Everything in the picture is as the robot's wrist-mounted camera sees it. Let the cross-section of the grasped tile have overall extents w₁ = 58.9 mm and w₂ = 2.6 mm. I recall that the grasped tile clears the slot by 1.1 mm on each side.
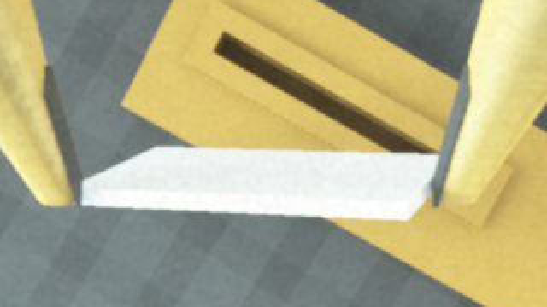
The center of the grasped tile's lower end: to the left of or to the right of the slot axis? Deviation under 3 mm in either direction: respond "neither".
left
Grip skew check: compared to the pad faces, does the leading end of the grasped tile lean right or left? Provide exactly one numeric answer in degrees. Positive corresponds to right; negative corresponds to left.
+18.2
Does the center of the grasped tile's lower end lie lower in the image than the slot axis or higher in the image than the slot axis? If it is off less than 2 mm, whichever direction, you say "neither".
lower
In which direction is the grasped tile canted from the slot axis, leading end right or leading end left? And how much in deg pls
18.2° right
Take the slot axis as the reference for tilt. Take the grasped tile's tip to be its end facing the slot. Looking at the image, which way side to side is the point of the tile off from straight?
Right
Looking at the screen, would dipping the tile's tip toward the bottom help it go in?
Yes
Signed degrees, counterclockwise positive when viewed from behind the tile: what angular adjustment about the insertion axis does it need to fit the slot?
-28.4
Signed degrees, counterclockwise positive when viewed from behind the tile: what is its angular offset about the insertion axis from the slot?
+28.4
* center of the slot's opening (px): (349, 115)
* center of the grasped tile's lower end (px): (300, 157)
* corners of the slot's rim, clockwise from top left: (223, 30), (484, 177), (472, 198), (212, 52)
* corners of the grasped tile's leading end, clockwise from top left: (157, 147), (453, 155), (452, 169), (158, 160)
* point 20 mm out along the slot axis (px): (357, 112)
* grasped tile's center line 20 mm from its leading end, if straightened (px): (304, 157)
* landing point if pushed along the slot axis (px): (297, 158)
